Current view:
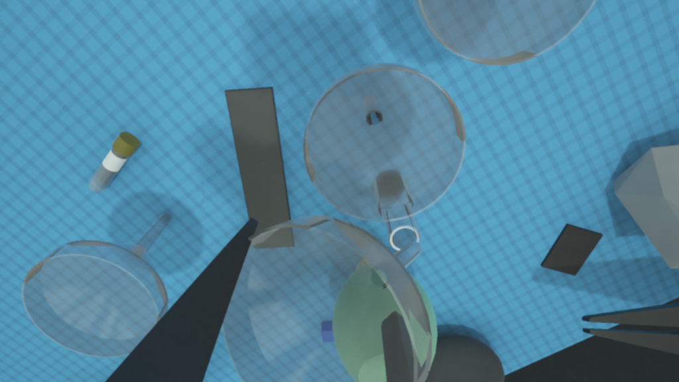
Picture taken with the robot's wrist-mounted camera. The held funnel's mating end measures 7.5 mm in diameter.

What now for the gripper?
Swing the held funnel's rear end 23° right and 24° away from the camera, pivoting on its tip. Shift the held funnel 3.1 mm left and 2.4 mm away from the camera. Then push it straight in.
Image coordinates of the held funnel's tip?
(414, 248)
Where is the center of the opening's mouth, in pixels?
(404, 238)
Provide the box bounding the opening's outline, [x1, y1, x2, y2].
[392, 228, 416, 249]
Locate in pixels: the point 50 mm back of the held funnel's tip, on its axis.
(360, 292)
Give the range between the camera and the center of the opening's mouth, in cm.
17.9 cm
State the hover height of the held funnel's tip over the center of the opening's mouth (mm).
12.6 mm
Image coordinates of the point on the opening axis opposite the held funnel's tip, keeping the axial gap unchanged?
(408, 255)
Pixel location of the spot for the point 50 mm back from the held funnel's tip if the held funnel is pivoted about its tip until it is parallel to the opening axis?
(443, 342)
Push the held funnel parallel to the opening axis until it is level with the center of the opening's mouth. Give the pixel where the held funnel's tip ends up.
(410, 232)
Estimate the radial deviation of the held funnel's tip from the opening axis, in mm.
3.9 mm
